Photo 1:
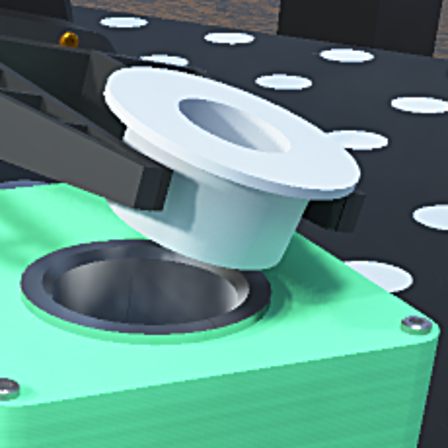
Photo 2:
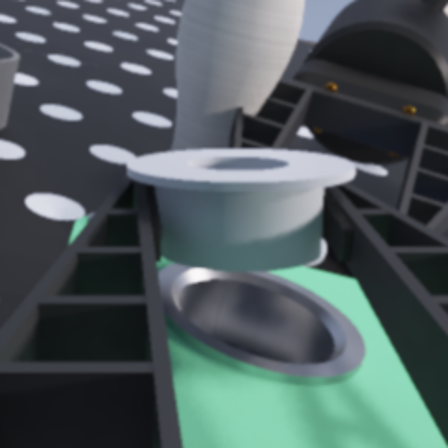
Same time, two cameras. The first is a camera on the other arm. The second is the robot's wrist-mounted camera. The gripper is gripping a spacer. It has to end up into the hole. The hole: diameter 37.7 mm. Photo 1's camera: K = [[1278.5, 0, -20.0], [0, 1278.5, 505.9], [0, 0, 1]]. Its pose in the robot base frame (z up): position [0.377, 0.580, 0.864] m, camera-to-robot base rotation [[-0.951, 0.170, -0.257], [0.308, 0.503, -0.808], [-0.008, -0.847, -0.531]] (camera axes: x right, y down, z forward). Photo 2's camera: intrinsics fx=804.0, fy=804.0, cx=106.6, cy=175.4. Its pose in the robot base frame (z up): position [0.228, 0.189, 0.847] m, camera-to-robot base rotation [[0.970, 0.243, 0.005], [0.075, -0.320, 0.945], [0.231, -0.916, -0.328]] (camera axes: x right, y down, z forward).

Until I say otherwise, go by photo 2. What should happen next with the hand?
Tilt the spacer's top 17° right and 6° toward the camera, pivoting on its leading end. Shift the spacer 9 mm right and 1 mm toward the camera. Then slide it straight in.
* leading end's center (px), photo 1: (193, 220)
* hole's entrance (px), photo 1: (144, 282)
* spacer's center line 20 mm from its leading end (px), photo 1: (234, 125)
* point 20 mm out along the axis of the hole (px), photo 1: (150, 186)
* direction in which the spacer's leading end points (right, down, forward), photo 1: [-0.29, 0.77, 0.57]
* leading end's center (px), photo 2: (237, 249)
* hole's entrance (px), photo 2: (258, 311)
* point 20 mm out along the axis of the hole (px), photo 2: (284, 235)
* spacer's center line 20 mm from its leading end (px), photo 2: (238, 163)
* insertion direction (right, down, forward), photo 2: [-0.23, 0.92, 0.33]
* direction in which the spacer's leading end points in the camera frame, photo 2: [0.02, 0.99, 0.16]
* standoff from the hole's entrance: 13 mm
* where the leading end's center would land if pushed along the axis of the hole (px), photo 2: (222, 297)
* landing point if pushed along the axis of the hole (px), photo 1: (188, 282)

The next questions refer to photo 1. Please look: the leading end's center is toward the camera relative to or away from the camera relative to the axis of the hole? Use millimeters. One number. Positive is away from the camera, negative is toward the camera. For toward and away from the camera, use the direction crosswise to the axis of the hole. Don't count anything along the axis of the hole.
2

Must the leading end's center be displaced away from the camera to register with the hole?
no
